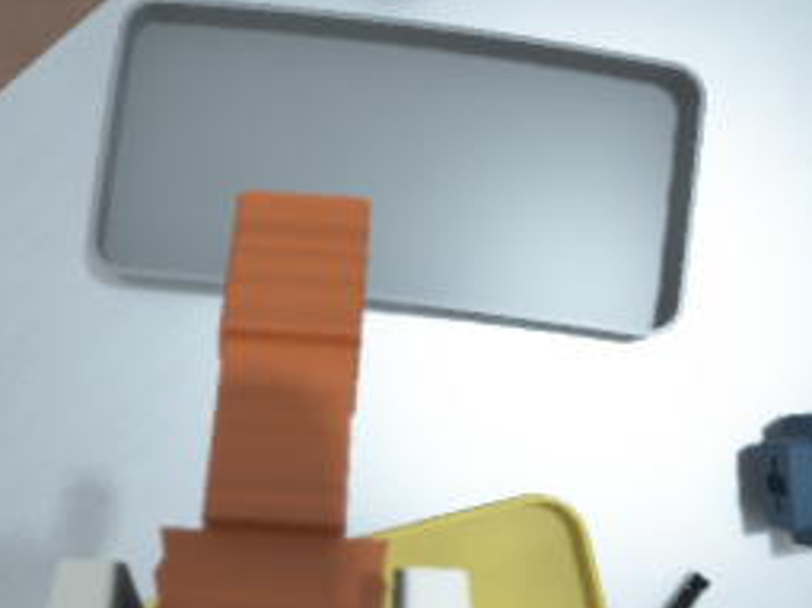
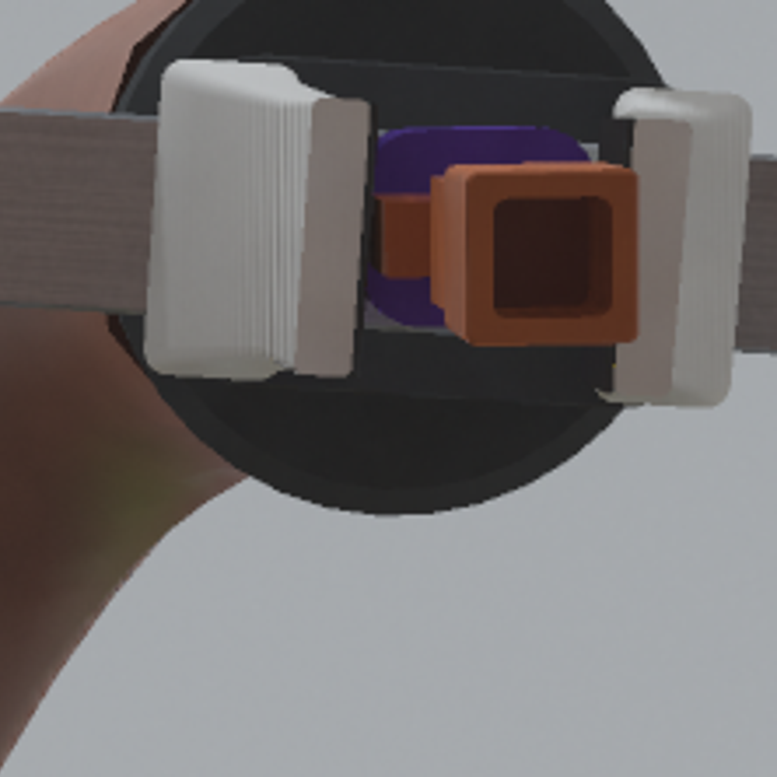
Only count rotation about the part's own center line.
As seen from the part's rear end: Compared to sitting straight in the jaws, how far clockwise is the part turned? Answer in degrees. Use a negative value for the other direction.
4.7
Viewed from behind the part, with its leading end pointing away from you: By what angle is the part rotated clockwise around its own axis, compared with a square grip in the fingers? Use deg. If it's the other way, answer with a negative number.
4.7
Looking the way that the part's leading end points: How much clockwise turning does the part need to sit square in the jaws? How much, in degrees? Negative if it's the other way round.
-4.7
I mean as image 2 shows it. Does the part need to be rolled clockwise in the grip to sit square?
yes
